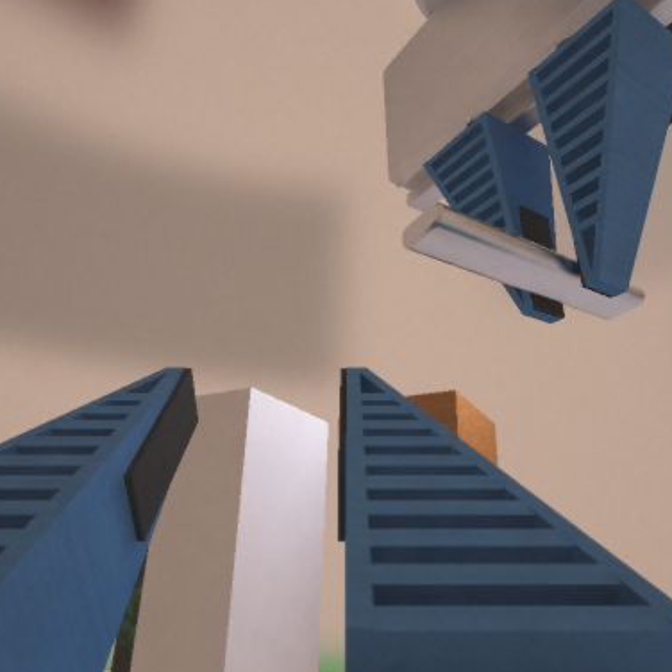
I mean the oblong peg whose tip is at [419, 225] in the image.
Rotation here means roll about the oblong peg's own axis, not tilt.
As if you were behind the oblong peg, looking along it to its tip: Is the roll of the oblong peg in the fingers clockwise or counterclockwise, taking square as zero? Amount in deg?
4° clockwise
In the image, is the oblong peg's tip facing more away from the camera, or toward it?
Toward
